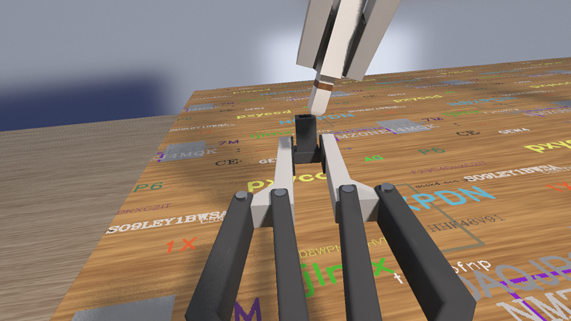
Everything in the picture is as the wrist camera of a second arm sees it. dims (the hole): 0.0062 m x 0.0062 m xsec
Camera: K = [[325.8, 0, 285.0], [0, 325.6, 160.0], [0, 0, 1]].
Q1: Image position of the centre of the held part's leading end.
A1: [314, 113]
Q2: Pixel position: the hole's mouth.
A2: [305, 116]
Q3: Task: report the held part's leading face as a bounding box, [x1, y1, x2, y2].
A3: [309, 111, 320, 116]
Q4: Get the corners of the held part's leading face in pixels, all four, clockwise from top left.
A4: [309, 111], [317, 113], [320, 116], [311, 114]
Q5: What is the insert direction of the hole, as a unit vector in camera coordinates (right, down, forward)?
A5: [0.07, 0.94, 0.34]
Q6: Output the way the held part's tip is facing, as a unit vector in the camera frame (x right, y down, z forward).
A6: [-0.24, 0.88, 0.41]
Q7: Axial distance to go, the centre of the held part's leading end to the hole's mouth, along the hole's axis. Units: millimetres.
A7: 9 mm
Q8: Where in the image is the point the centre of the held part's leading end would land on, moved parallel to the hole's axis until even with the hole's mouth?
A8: [315, 135]
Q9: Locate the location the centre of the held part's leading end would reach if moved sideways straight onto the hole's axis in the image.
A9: [304, 98]
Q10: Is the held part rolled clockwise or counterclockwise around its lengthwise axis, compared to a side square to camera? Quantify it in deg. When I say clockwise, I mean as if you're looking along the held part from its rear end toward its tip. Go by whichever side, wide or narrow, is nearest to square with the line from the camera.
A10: Unclear from this view: probably between 2° counterclockwise and 35° counterclockwise. A closer look or another angle would help.
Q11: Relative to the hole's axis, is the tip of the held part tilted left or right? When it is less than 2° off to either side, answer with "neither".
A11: Left
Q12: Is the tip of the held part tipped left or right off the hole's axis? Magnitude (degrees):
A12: Left, 18°
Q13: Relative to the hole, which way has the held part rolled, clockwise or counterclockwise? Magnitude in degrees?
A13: Hard to tell from this view: somewhere between 5° clockwise and 28° counterclockwise. A closer look or another angle would help.
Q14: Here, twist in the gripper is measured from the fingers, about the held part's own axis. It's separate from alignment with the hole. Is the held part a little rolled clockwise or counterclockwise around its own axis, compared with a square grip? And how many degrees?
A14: Unclear from this view: probably between 3° clockwise and 30° counterclockwise. A closer look or another angle would help.
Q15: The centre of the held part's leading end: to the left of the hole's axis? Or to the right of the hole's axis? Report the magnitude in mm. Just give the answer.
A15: Right, 4 mm
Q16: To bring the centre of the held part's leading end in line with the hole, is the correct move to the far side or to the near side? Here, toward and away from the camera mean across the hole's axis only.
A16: Far side
